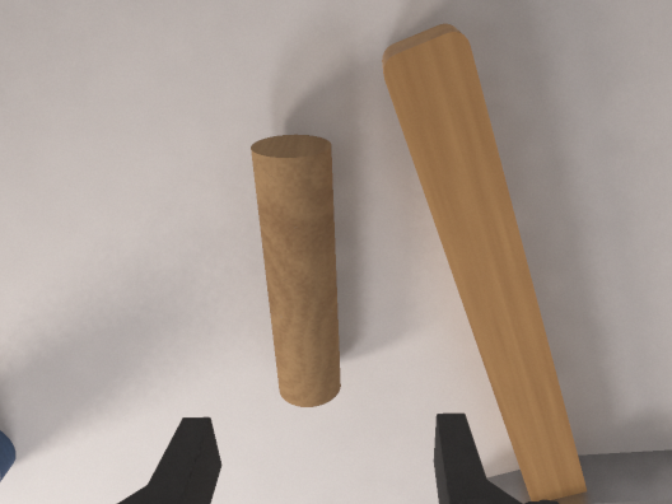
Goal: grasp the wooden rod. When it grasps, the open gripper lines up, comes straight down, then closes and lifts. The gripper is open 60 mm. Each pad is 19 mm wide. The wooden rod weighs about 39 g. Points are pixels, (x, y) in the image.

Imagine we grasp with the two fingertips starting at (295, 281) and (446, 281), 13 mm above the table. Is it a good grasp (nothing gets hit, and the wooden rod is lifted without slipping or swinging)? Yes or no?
No
